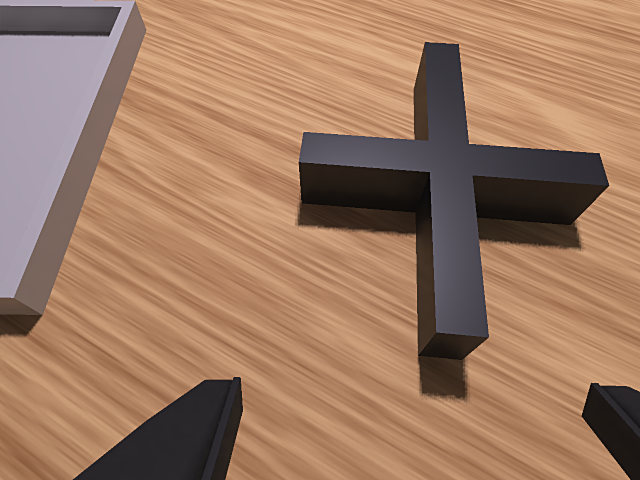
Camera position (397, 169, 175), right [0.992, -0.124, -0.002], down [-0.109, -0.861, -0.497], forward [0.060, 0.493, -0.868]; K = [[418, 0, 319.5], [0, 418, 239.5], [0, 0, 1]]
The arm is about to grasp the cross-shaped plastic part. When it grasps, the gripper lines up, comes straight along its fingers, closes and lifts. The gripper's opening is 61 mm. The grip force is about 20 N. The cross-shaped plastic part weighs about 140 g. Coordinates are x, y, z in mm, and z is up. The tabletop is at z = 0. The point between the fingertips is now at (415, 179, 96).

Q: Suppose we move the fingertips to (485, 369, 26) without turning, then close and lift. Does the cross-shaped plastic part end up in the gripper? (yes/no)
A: yes
